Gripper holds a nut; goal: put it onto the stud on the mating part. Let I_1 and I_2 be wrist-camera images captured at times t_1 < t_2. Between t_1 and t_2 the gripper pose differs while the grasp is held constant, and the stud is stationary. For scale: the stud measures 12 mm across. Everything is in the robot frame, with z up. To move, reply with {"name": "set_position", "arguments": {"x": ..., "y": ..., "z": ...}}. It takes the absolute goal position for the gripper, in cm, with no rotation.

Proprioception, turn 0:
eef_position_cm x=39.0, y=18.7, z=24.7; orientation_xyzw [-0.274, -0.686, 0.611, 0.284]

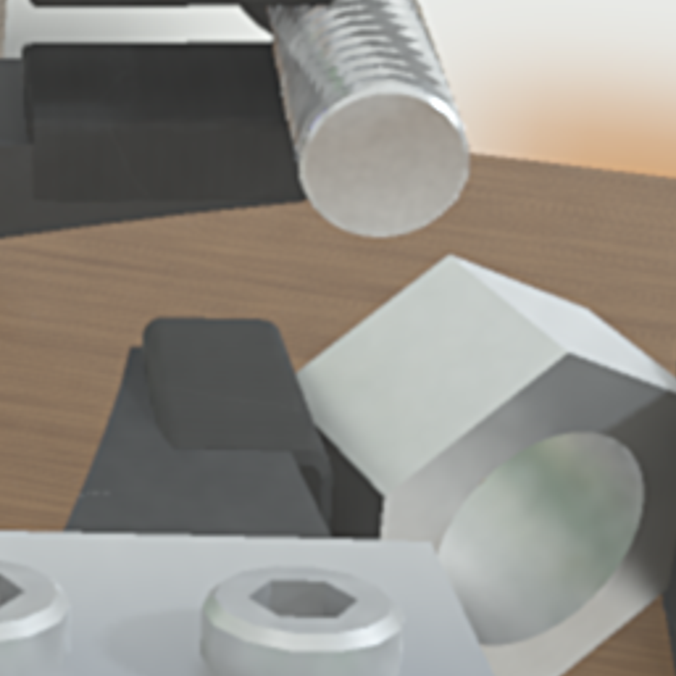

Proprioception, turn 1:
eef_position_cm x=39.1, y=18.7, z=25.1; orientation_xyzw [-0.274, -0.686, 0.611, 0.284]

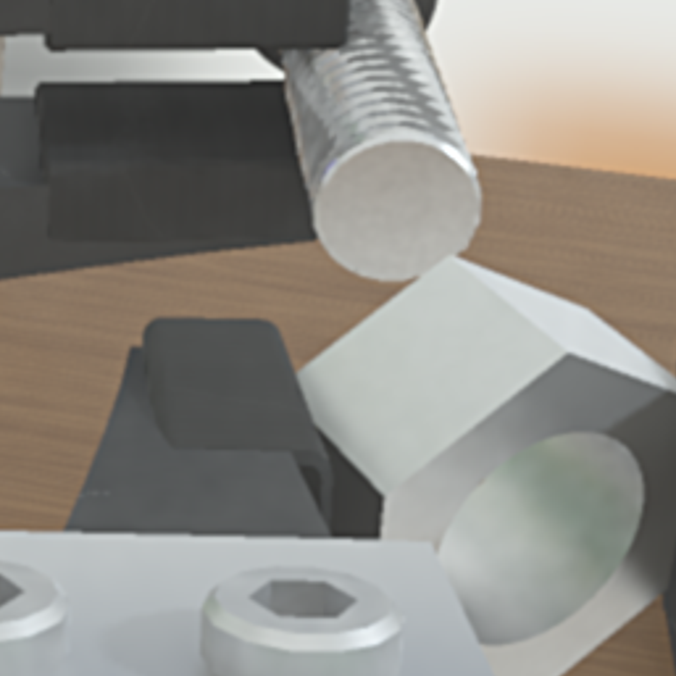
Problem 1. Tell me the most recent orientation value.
[-0.274, -0.686, 0.611, 0.284]
